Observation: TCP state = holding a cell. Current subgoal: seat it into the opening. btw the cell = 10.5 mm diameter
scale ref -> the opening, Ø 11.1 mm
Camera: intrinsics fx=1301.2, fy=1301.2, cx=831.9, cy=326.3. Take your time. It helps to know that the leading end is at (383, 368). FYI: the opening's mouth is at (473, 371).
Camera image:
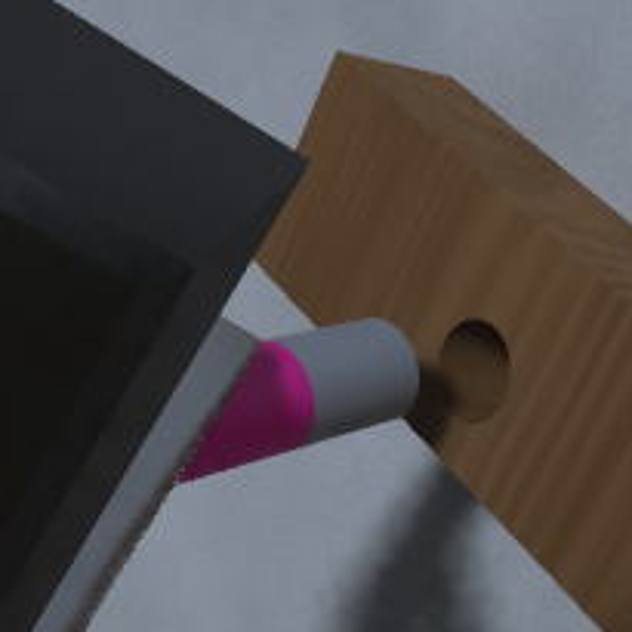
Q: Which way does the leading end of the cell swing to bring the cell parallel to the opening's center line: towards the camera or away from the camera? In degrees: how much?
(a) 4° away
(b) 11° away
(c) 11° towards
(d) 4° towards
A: d
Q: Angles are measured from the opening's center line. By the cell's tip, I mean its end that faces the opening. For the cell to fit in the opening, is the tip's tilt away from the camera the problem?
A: Yes
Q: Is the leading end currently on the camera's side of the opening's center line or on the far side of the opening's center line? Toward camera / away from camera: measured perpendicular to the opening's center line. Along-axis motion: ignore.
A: far side
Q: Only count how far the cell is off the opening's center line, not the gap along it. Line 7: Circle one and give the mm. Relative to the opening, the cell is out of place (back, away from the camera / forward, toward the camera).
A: Back, away from the camera, 2.5 mm
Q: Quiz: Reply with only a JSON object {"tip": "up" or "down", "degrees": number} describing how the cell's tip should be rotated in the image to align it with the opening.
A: {"tip": "down", "degrees": 11}
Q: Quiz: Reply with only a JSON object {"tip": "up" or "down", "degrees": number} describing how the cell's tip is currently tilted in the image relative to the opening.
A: {"tip": "up", "degrees": 11}
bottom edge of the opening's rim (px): (473, 423)
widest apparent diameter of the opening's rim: 105 px
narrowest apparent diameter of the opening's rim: 73 px
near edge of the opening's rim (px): (510, 370)
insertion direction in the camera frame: [0.53, 0.02, 0.85]
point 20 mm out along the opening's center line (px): (308, 373)
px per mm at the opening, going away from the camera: 6.6
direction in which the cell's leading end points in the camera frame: [0.46, -0.16, 0.87]
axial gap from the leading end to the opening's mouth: 9.6 mm
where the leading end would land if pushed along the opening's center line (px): (457, 367)
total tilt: 12°
